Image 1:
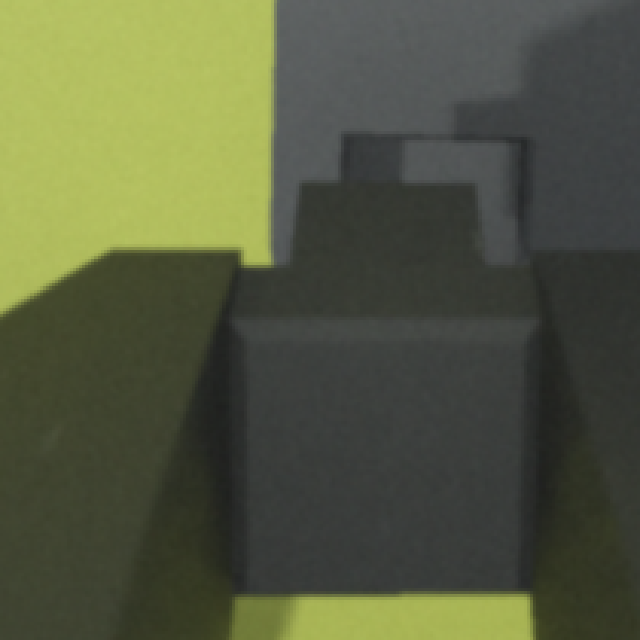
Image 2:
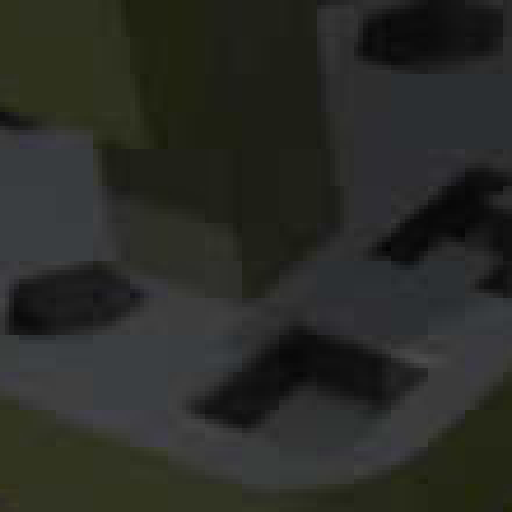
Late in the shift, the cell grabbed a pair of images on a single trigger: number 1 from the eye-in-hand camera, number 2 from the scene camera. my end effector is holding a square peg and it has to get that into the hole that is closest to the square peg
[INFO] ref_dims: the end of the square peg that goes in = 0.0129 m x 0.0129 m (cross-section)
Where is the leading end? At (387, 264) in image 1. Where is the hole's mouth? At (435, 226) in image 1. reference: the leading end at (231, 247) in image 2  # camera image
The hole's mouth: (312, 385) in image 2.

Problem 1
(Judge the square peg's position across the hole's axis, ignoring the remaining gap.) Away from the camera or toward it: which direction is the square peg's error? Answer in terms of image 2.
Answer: Toward the camera.
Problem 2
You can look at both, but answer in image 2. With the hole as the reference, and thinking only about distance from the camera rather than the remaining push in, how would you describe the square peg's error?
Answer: Closer to the camera than the target
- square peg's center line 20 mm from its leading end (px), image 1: (385, 386)
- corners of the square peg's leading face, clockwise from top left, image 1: (299, 181), (476, 182), (472, 344), (299, 344)
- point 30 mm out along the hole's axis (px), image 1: (443, 394)
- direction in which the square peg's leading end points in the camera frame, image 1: [-0.06, -0.24, 0.97]
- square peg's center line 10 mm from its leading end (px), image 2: (214, 139)
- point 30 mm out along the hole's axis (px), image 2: (266, 68)
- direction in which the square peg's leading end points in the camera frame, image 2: [0.09, 0.85, 0.52]
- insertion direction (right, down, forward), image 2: [0.09, 0.85, 0.52]
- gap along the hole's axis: 14.9 mm
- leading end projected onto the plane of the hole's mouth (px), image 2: (255, 400)
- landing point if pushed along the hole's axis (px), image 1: (388, 192)
